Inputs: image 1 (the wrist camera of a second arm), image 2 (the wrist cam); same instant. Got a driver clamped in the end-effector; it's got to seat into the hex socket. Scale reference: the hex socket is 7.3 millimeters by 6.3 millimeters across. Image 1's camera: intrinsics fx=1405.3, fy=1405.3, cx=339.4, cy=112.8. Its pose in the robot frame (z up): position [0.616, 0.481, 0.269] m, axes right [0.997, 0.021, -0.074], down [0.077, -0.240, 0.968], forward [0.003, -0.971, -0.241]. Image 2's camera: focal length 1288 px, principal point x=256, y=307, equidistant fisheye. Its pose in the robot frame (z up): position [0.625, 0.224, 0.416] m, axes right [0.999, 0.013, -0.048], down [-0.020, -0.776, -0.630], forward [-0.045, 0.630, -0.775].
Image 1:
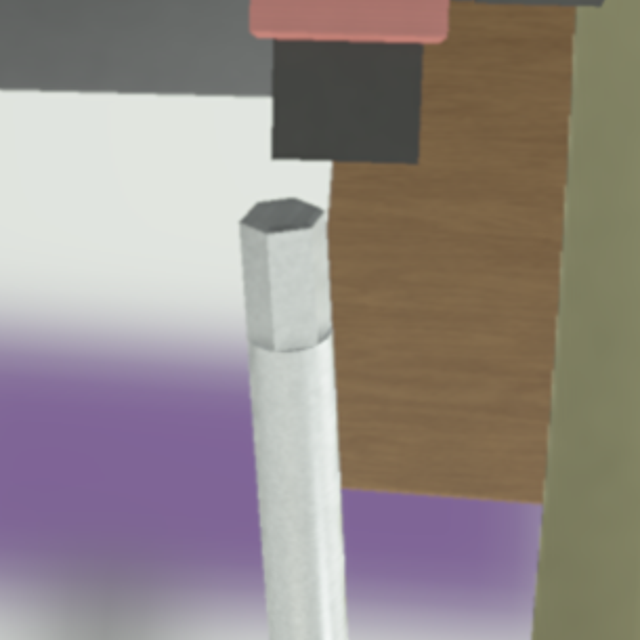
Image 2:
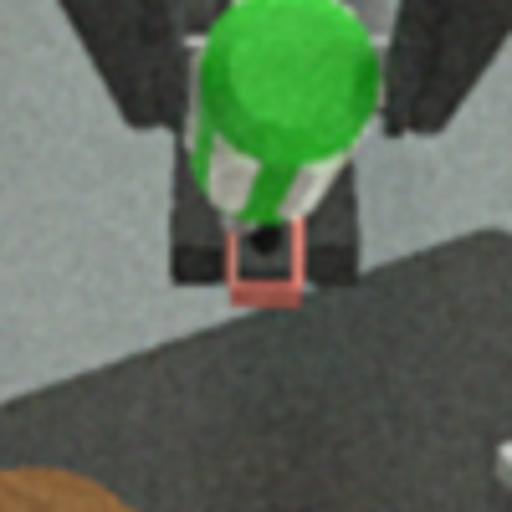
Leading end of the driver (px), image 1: x=281, y=211
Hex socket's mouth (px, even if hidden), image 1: x=345, y=143
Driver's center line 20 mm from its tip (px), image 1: x=296, y=443
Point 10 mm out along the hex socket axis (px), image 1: x=341, y=271
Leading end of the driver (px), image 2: x=239, y=219
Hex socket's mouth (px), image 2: x=265, y=237
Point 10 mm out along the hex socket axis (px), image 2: x=265, y=220
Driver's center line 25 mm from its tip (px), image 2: x=248, y=193
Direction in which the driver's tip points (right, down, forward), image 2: [-0.07, 0.10, 0.99]
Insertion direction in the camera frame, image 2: [0.00, 0.23, 0.97]
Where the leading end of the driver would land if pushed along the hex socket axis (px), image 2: x=239, y=227
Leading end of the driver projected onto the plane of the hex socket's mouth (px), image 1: x=283, y=147

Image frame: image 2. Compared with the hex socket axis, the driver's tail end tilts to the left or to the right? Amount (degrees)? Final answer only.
Right, 4°

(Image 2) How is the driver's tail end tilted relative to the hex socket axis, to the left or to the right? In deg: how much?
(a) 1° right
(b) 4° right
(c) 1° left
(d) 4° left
b

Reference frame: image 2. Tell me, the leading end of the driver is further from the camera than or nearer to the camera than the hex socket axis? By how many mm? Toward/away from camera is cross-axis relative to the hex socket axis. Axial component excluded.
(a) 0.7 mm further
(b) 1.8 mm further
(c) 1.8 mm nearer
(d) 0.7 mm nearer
b

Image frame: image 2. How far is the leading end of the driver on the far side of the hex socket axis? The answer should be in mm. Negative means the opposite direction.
1.8

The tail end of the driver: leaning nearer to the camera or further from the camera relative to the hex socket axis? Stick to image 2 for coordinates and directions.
Nearer

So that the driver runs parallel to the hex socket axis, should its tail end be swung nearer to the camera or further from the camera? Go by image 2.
Further

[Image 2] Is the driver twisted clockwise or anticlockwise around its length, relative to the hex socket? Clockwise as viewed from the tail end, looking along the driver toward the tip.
Anticlockwise

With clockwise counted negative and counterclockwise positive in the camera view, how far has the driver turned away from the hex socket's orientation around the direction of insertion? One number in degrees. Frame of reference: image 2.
+17°

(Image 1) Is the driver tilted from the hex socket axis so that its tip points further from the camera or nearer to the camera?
Nearer

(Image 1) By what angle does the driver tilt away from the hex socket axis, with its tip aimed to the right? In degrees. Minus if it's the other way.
-4

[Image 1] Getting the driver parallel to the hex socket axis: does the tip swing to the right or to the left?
Right
